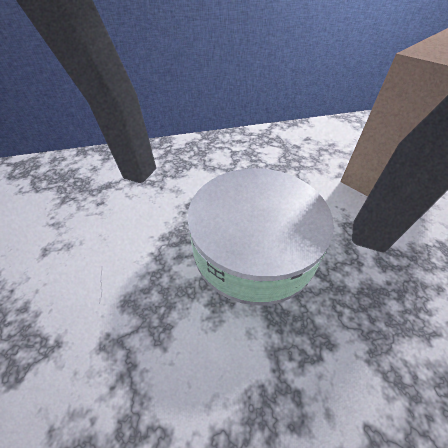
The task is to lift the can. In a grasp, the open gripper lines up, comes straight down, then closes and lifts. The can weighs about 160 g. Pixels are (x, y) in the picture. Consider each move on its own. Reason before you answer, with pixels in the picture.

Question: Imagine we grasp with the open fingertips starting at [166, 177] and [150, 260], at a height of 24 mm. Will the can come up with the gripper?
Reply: Way in: clear.
Between the pads: nothing. They close 15 mm to the side of it.
Answer: No

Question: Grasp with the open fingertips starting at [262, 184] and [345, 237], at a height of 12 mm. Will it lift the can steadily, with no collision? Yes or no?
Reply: Way in: clear.
The fingers overlap it by 23 mm from their tips.
They meet a corner or a slope.
That's too steep for friction to hold.
Answer: No
